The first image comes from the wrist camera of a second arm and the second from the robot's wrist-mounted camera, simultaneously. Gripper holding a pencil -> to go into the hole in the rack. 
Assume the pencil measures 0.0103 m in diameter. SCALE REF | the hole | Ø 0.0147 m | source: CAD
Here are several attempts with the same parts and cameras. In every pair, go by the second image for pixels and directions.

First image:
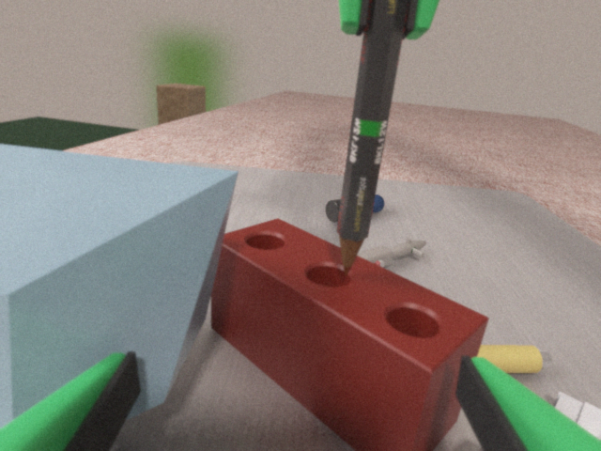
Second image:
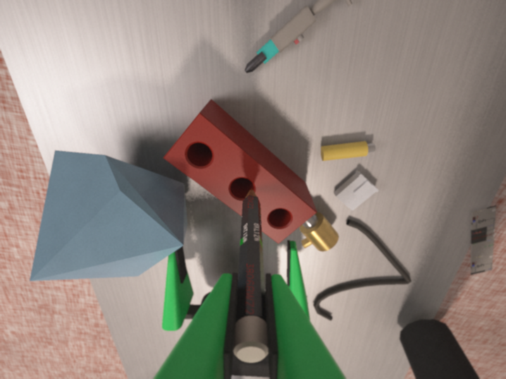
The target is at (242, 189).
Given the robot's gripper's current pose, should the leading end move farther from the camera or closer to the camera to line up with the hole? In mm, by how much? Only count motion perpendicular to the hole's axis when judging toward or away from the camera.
Farther, 0.5 mm
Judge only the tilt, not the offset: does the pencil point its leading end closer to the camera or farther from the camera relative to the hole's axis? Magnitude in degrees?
Closer, 2°
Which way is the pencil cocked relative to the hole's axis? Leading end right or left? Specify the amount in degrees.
Left, 1°
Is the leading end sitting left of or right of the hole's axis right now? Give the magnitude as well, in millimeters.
Right, 5.7 mm
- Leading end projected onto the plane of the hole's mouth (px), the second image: (251, 188)
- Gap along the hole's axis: 0.2 mm

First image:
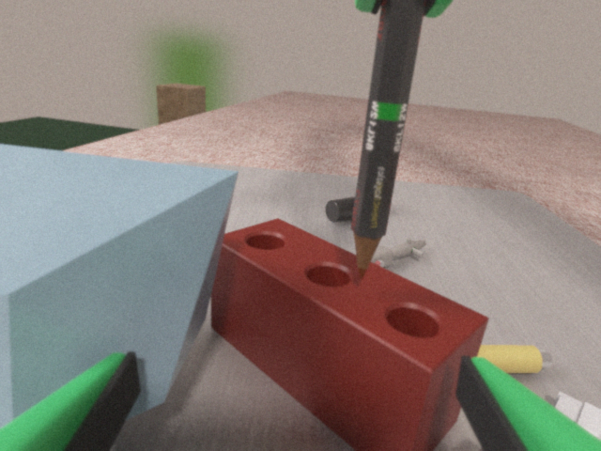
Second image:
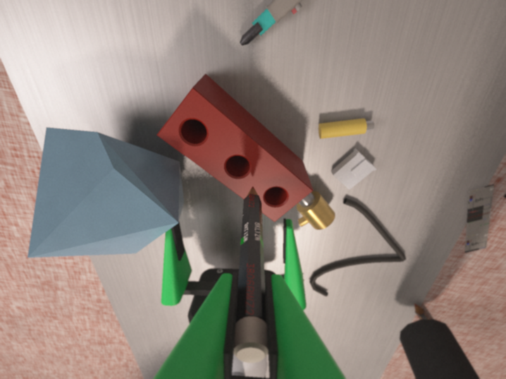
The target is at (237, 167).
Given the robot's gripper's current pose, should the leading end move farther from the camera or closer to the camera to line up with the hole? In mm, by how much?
Closer, 10.0 mm
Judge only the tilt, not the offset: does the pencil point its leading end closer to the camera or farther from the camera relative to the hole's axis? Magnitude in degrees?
Farther, 1°
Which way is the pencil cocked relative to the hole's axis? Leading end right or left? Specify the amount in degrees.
0°
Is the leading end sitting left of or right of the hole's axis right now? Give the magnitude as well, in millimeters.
Right, 9.8 mm
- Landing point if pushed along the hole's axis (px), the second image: (252, 182)
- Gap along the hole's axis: 5.7 mm
